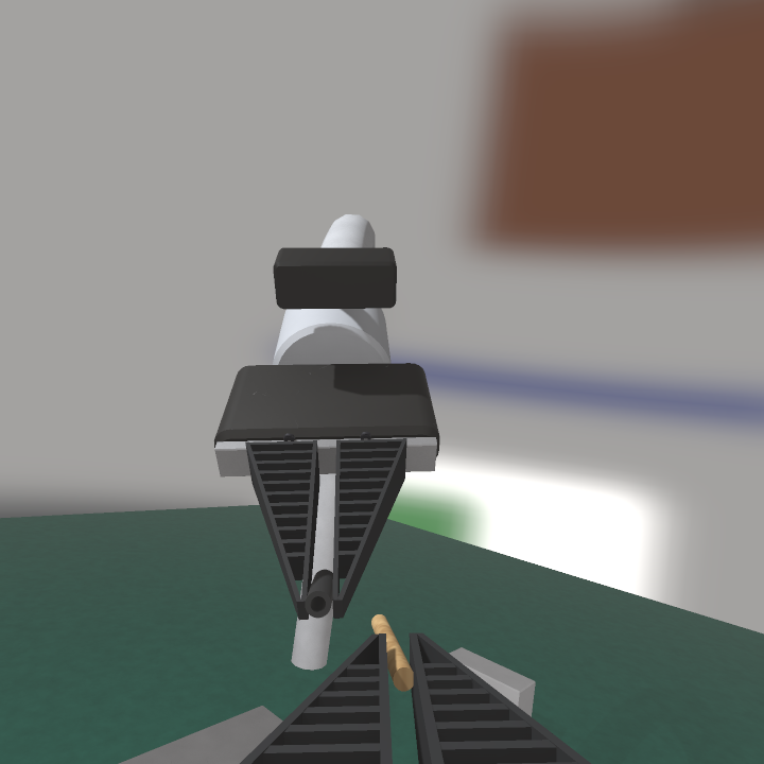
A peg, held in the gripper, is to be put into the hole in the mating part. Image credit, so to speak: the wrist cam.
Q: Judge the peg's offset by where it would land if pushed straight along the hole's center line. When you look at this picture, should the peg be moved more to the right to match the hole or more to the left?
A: left
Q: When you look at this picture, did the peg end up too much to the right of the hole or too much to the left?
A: right
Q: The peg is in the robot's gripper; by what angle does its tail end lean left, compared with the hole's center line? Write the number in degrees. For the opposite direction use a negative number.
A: -4
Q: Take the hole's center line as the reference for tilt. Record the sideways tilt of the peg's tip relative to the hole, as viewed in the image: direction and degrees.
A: Left, 4°
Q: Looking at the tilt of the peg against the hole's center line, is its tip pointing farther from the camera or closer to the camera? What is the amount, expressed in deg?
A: farther, 5°
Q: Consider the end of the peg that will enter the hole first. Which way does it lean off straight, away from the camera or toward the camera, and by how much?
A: Away from the camera, 5°
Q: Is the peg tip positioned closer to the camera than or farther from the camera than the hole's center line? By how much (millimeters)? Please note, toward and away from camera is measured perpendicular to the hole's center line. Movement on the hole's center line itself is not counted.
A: farther, 0.4 mm
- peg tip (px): (379, 622)
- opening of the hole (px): (318, 604)
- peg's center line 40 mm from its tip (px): (399, 668)
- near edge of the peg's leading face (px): (379, 614)
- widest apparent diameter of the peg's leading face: 17 px
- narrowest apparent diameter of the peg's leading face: 16 px
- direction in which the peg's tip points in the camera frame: [-0.12, 0.17, 0.98]
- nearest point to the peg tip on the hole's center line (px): (314, 616)
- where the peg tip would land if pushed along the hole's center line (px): (378, 610)
